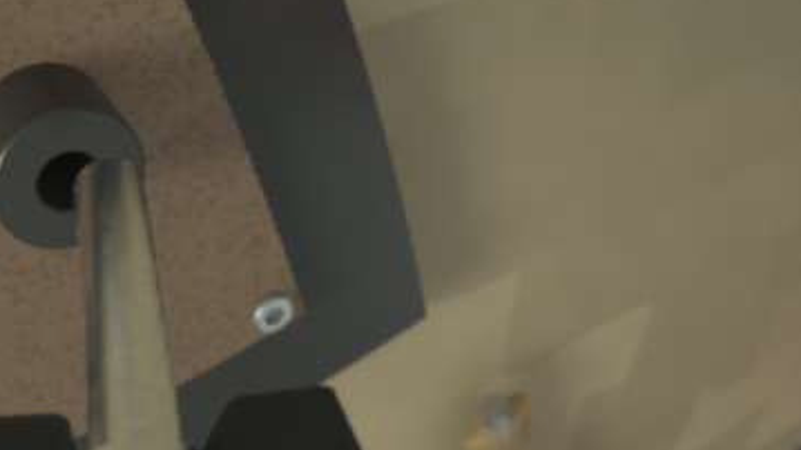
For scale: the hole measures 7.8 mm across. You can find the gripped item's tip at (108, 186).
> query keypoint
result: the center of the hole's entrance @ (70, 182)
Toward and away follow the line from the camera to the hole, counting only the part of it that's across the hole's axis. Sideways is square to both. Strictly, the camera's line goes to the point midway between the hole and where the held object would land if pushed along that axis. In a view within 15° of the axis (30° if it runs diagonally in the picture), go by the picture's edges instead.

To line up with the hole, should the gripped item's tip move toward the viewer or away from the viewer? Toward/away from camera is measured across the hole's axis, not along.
Away
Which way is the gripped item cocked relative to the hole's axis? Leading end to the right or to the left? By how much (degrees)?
15 degrees right
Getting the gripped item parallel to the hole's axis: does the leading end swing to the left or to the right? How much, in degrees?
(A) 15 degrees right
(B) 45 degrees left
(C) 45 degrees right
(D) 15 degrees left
D
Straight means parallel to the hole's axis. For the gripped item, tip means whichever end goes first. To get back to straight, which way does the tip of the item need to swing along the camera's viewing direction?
Away from the camera
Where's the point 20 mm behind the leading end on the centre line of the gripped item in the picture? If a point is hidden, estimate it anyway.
(124, 327)
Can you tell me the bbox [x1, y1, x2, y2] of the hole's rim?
[38, 152, 102, 211]
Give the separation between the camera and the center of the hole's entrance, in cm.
11.1 cm
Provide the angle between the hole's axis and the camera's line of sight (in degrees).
34
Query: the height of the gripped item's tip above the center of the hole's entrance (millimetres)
10.5
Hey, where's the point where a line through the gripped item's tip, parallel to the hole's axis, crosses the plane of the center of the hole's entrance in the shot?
(81, 141)
